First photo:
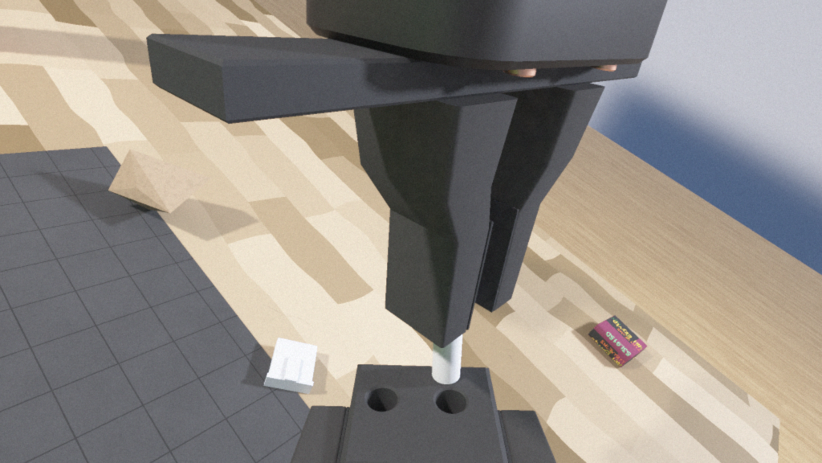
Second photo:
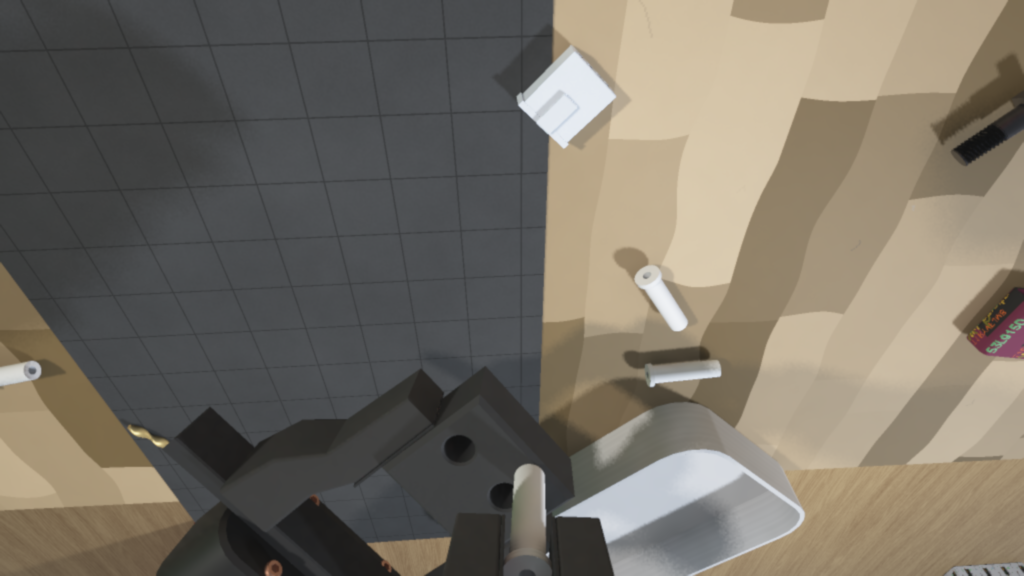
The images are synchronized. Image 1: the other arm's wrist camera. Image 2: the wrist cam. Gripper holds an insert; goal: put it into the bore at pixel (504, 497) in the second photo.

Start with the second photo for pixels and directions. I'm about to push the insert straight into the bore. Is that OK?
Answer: No. Move the insert 6 mm left and 7 mm away from the camera. Then slide it straight in.
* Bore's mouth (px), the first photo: (451, 399)
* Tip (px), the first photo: (445, 374)
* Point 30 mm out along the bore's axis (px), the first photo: (458, 305)
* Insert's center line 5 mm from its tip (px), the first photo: (446, 360)
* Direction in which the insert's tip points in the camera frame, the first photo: [-0.01, 0.91, 0.41]
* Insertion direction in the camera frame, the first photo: [-0.02, 0.91, 0.42]
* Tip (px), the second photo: (529, 477)
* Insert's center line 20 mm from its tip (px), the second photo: (528, 530)
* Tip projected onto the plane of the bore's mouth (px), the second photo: (529, 476)
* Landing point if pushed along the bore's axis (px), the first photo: (445, 374)
